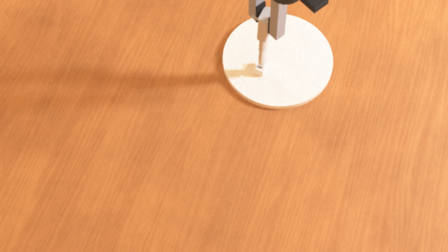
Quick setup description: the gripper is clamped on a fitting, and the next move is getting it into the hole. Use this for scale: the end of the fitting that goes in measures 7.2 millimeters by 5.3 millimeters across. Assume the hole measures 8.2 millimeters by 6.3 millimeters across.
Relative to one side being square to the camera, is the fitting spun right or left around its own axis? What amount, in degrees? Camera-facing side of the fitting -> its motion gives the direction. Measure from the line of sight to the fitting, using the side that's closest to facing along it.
Hard to tell from this view: somewhere between 37° left and 1° right. I'd look again from closer, or from another side.

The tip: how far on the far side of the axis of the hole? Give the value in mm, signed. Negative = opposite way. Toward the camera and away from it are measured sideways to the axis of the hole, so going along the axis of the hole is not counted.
-2

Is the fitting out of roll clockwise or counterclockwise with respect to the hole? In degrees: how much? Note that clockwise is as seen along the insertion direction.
Hard to tell from this view: probably between 26° clockwise and 12° counterclockwise. A closer look or another angle would help.

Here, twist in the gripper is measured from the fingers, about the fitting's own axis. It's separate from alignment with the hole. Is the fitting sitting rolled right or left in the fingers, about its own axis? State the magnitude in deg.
Can't tell exactly from this view: probably between 13° right and 51° right. A closer look or another angle would help.

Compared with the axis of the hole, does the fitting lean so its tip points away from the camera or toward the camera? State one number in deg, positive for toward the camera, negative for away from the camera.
0
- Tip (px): (261, 63)
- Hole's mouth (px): (260, 64)
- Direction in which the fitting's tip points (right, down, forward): [0.00, 0.45, 0.89]
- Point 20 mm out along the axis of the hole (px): (261, 53)
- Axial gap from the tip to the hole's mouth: 5 mm
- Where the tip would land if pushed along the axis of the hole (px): (261, 66)
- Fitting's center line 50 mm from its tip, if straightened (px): (264, 33)
